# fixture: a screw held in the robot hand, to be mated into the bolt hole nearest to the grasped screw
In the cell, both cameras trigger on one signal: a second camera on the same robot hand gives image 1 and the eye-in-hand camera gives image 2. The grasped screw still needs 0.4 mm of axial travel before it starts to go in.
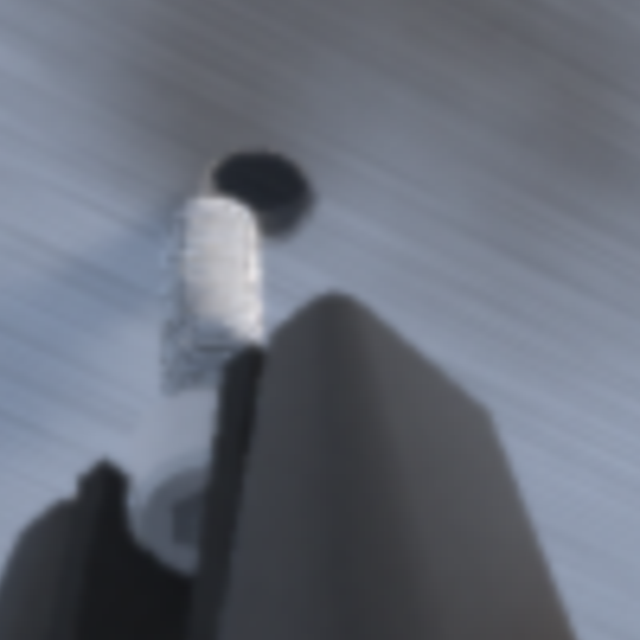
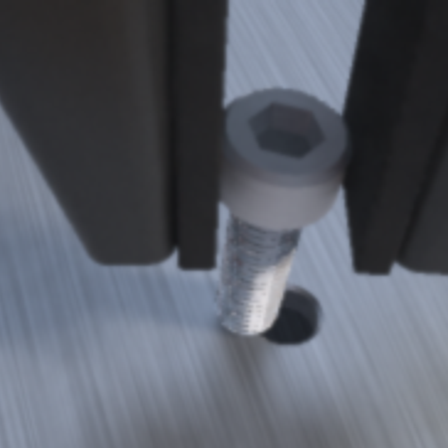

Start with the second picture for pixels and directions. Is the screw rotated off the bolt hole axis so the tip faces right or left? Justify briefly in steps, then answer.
Tip at (245, 308)
20 mm back along its center line: (282, 147)
If it were straight, that would be at (265, 124)
The difference has a component of 20.6 px right
At about 17.41 px/mm, that's 20.6 / 17.41 = 1.2 mm
Its rear end leans asin(1.2 / 20) = 3° that way, so its tip points left
Answer: left

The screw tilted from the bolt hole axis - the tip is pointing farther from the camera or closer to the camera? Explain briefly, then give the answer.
If it were straight, the screw would be seen about 34° from end-on
It's seen about 29° from end-on
Its rear end leans 34 - 29 = 5° closer to the camera, so its tip points farther from the camera
Answer: farther
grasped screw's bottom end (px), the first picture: (211, 234)
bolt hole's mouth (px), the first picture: (257, 198)
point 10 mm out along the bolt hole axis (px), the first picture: (241, 313)
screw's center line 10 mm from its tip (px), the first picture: (213, 356)
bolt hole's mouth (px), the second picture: (285, 313)
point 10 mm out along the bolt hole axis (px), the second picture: (299, 235)
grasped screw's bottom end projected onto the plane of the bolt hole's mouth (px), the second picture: (245, 311)
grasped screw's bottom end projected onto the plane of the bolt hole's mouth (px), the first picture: (212, 230)
